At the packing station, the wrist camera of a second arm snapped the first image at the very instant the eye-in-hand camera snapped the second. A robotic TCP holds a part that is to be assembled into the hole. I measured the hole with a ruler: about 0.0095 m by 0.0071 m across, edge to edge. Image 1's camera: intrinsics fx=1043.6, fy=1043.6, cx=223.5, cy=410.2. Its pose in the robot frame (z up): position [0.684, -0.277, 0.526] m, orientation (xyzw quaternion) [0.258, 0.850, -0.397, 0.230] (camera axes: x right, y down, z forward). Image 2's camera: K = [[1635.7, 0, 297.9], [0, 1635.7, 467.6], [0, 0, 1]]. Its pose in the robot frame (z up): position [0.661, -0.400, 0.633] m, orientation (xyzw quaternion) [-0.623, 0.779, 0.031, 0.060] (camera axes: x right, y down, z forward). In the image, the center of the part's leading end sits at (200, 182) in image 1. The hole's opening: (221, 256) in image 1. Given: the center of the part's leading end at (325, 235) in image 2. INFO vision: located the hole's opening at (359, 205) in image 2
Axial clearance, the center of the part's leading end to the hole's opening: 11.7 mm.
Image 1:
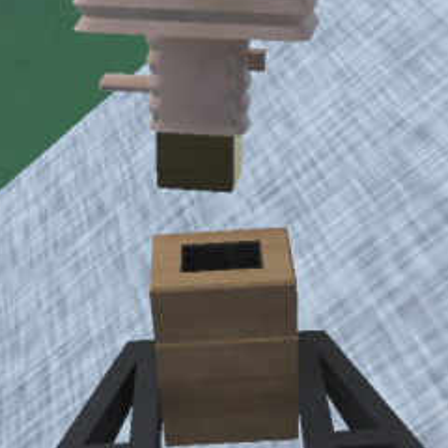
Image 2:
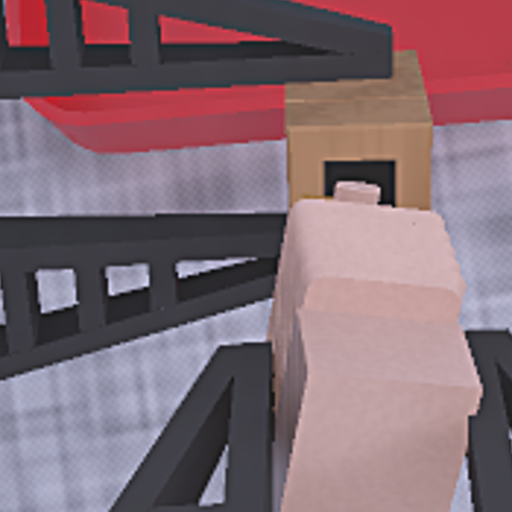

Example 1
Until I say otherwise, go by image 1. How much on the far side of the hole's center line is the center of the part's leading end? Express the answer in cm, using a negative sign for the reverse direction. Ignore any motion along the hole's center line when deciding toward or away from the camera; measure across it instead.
-0.40
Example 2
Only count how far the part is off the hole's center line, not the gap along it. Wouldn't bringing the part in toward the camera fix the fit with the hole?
No
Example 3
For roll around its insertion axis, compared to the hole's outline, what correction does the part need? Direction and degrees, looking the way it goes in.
Counterclockwise 11°
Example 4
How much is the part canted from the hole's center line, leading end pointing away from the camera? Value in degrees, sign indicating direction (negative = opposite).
-4
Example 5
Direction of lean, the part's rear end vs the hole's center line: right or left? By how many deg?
Right, 4 degrees
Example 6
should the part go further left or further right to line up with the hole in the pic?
further right
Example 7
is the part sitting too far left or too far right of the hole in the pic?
too far left
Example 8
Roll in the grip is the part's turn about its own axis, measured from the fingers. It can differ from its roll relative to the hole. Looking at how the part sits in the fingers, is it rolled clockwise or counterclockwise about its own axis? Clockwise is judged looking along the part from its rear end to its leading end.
Clockwise
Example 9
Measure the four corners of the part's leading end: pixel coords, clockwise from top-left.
(169, 171), (239, 176), (231, 193), (158, 188)
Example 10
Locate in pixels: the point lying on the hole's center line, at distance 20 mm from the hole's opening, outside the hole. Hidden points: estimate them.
(212, 98)
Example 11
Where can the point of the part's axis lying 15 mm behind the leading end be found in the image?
(200, 47)
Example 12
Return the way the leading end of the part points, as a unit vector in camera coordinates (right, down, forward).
[-0.01, 0.86, 0.52]
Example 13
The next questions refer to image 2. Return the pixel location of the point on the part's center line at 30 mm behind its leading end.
(362, 403)
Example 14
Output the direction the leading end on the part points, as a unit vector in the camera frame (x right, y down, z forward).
[-0.09, -0.59, 0.80]
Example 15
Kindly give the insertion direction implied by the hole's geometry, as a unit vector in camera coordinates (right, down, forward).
[-0.02, -0.54, 0.84]
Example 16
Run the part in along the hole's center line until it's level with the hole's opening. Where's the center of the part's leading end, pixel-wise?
(321, 189)
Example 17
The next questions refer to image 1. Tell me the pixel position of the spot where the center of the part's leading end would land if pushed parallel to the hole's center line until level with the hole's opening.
(206, 272)
